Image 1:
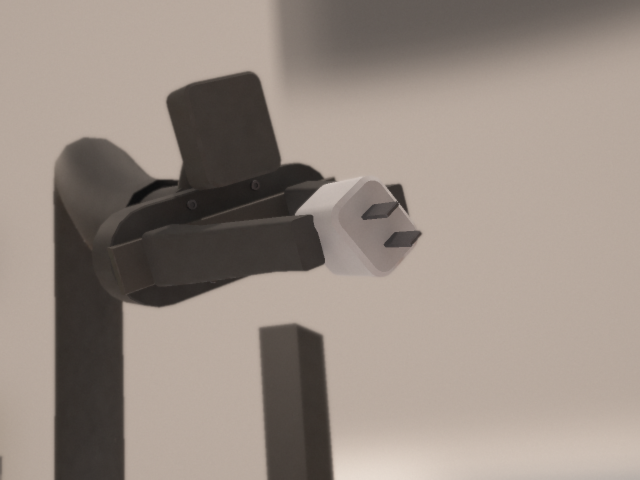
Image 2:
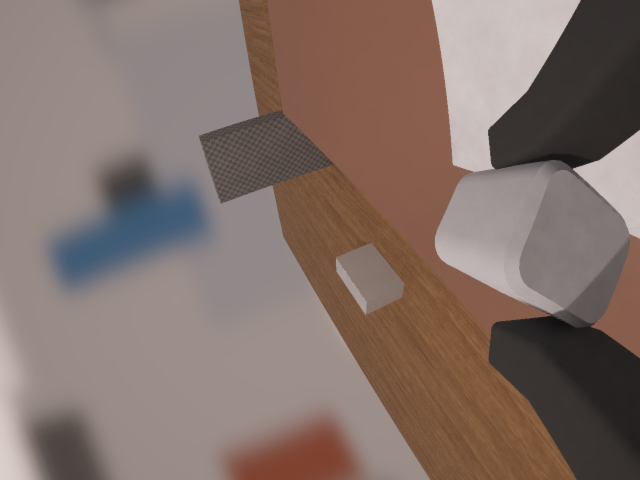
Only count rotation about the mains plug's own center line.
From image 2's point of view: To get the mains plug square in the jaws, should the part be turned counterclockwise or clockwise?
counterclockwise
